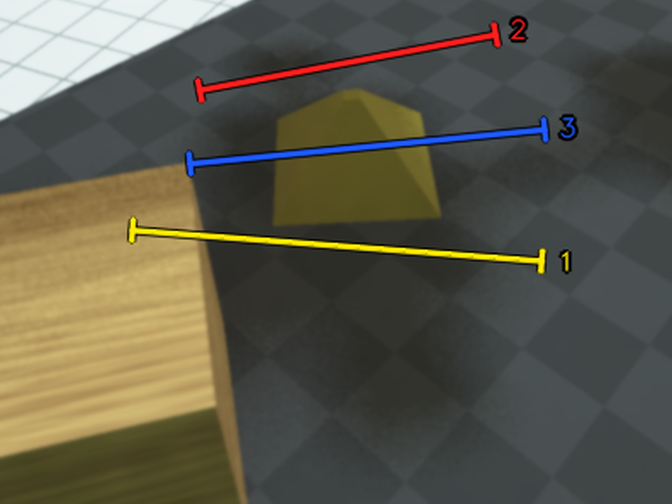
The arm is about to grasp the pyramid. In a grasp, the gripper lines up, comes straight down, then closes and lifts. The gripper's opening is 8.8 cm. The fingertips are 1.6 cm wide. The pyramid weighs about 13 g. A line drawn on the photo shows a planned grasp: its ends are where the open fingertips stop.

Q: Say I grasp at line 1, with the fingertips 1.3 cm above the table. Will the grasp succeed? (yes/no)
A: no
